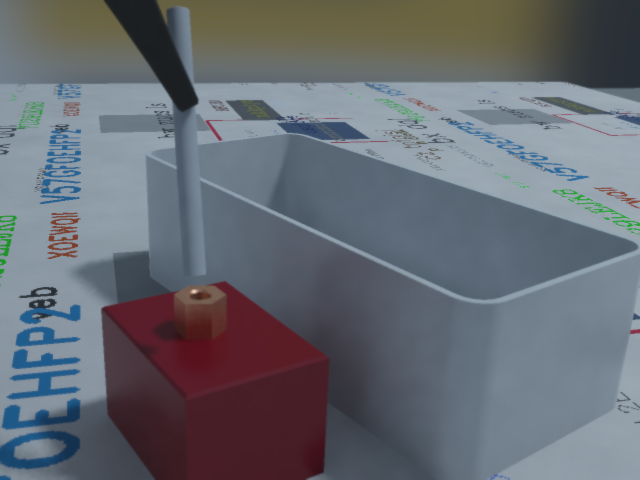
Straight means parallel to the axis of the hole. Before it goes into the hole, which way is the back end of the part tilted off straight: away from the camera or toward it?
The back end is tilted 20° away from the camera.

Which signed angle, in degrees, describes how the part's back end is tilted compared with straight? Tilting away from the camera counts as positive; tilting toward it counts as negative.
+20°

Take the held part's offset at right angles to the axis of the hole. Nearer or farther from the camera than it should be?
nearer

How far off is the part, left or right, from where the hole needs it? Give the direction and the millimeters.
1 mm left

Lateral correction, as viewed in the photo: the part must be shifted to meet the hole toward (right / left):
Right

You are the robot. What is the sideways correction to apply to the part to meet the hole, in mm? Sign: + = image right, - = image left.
+1 mm

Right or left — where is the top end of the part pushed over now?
It is pushed over to the left.
